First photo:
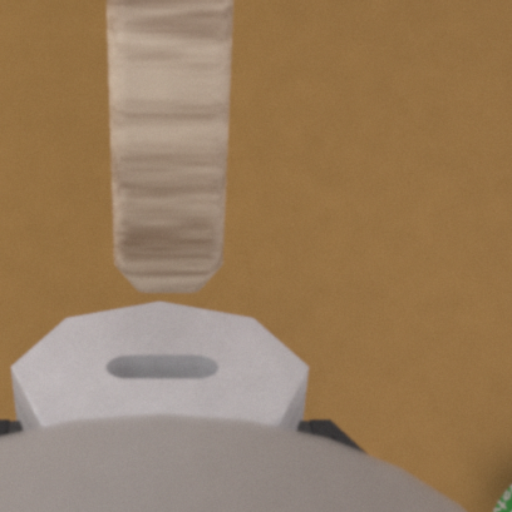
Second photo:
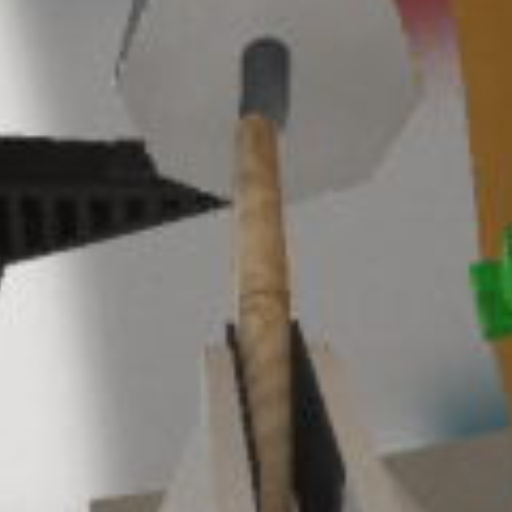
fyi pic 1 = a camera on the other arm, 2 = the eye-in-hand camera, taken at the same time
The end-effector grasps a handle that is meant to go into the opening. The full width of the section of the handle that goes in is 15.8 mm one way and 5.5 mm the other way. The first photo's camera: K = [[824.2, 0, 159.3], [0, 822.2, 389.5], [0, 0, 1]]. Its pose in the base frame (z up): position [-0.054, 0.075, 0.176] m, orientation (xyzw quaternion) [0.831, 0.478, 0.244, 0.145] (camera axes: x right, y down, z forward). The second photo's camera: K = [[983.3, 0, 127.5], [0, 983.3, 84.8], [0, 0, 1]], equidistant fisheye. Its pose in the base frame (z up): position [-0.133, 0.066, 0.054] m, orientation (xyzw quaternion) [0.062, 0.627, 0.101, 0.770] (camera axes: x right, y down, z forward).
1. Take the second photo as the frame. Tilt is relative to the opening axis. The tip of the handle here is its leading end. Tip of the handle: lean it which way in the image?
Right

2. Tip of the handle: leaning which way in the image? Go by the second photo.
Left

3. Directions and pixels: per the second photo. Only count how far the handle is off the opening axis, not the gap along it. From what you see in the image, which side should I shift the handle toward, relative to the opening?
The right

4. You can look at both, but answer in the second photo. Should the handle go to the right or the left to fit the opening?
It should go to the right.

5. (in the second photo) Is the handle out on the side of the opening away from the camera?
Yes
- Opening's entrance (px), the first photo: (162,366)
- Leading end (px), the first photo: (168,288)
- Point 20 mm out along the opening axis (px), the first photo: (162,248)
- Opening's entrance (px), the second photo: (265,90)
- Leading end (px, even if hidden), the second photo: (252,147)
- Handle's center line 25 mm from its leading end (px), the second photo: (258,264)
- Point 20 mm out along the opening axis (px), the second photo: (266,165)
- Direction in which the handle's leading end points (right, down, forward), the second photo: [0.08, -0.50, 0.86]
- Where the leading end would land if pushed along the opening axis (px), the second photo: (253,94)
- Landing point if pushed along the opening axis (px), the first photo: (167,372)

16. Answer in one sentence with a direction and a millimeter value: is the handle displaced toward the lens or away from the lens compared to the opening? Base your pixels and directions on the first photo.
It is displaced 1.8 mm toward the lens.

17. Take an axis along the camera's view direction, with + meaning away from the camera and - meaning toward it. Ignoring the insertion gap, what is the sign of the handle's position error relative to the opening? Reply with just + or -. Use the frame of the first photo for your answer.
-
